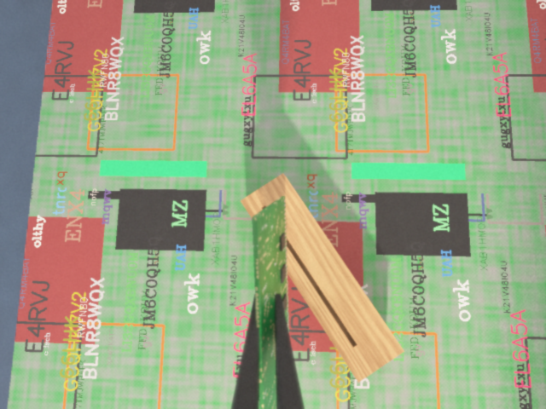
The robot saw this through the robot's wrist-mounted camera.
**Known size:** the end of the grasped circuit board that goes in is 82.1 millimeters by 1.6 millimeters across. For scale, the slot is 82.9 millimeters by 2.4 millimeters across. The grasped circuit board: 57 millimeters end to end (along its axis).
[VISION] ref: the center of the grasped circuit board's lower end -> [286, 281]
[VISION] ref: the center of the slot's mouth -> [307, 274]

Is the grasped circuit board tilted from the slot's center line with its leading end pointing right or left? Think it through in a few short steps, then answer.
Leading end at [286, 281]
50 mm back along its center line: [263, 330]
If it were straight, that would be at [286, 290]
The difference has a component of 23.7 px left
At about 2.91 px/mm, that's 23.7 / 2.91 = 8.1 mm
Its rear end leans asin(8.1 / 50) = 9° that way, so its leading end points right
=> right

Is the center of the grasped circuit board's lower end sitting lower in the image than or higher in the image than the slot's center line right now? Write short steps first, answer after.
Leading end at [286, 281], slot at [307, 274]
Gap along the axis ≈ 11.5 mm
Pushed straight in, it lands at [286, 280]
Its miss has a component of 5.9 px toward the bottom of the picture
Scale that way ≈ 2.01 px/mm
Offset = 5.9 / 2.01 = 2.9 mm
=> lower

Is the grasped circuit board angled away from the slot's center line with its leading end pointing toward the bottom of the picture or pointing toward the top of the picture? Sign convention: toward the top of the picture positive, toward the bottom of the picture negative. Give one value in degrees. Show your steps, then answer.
Leading end at [286, 281]
50 mm back along its center line: [263, 330]
If it were straight, that would be at [286, 290]
The difference has a component of 41.1 px toward the bottom of the picture
At about 3.0 px/mm, that's 41.1 / 3.0 = 13.7 mm
Its rear end leans asin(13.7 / 50) = 16° that way, so its leading end points toward the top of the picture
=> 16

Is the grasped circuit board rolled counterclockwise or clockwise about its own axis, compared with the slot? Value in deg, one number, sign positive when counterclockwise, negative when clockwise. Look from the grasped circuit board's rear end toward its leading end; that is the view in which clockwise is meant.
-33

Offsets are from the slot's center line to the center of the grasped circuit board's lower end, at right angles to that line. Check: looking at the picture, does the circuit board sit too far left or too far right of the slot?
Too far left

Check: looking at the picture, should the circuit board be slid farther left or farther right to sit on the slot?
Farther right

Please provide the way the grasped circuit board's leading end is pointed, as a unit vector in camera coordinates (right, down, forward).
[0.20, -0.14, 0.97]
